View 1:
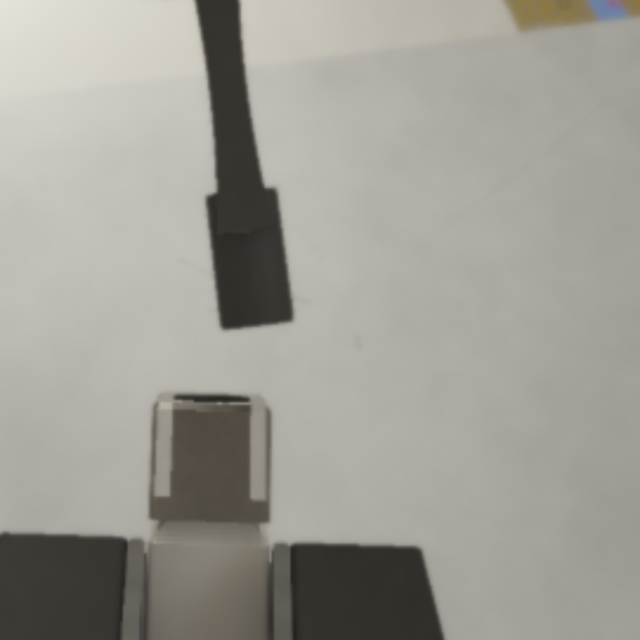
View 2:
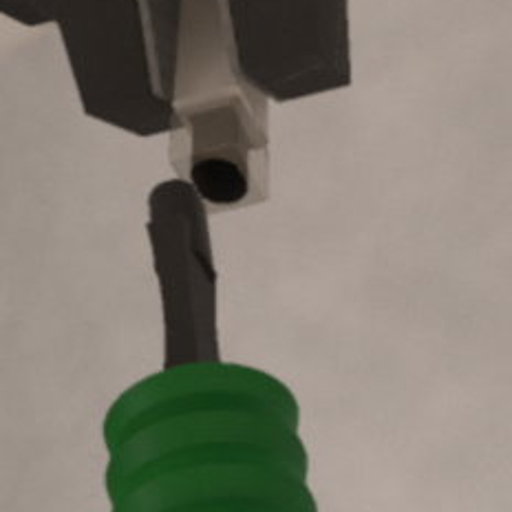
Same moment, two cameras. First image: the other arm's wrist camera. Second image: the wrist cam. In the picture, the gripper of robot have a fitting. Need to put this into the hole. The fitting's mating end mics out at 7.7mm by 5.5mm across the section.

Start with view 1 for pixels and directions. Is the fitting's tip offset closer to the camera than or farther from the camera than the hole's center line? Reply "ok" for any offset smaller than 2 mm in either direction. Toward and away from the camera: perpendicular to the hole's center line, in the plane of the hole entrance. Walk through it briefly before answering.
View 1: leading end at (257, 325), hole at (212, 398)
View 2: leading end at (176, 202), hole at (219, 181)
Let g be the gap along the axis, d the offset away from view 1's camera, and s the offset to the right in view 1
s ≈ 3.3 mm
In view 1 it looks 5.0 mm out along the axis: 1.0 g + 0.08 d = 5.0
In view 2 it looks 2.3 mm out along the axis: 0.76 g + 0.61 d + 0.24 s = 2.3
Solving: g = 5.3 mm, d = -4.2 mm
Answer: closer

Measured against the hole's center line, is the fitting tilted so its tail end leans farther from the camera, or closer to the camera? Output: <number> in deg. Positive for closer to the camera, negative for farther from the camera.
-1

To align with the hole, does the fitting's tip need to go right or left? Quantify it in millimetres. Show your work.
Leading end at (257, 325), hole at (212, 398)
Gap along the axis ≈ 5.3 mm
Pushed straight in, it lands at (256, 404)
Its miss has a component of 44.9 px right
Scale that way ≈ 13.62 px/mm
Offset = 44.9 / 13.62 = 3.3 mm
Answer: 3.3 mm left

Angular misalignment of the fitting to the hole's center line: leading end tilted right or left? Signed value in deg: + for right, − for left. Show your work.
Leading end at (257, 325)
20 mm back along its center line: (224, 55)
If it were straight, that would be at (260, 53)
The difference has a component of 36.5 px left
At about 12.76 px/mm, that's 36.5 / 12.76 = 2.9 mm
Its tail end leans asin(2.9 / 20) = 8° that way, so its leading end points right
Answer: 8

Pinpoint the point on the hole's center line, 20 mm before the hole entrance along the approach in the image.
(217, 126)

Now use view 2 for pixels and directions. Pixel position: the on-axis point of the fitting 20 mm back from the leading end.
(194, 359)

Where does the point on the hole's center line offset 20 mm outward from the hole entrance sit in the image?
(214, 334)

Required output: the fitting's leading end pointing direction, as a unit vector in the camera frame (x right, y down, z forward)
[-0.12, -0.58, 0.81]

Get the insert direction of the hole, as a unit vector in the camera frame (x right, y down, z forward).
[0.02, -0.61, 0.79]

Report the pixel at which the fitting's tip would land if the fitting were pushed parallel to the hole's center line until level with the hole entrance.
(179, 165)

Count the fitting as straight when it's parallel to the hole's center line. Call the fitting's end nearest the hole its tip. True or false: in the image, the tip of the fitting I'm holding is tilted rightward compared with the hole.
False

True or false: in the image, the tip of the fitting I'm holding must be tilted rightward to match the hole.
True

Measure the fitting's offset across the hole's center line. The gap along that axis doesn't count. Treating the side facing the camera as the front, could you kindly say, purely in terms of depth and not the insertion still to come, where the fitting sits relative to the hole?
In front of it

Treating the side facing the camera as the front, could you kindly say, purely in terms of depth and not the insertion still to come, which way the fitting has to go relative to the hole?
Toward the back

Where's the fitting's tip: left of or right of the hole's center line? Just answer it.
left

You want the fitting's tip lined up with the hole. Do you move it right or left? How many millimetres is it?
4.6 mm right
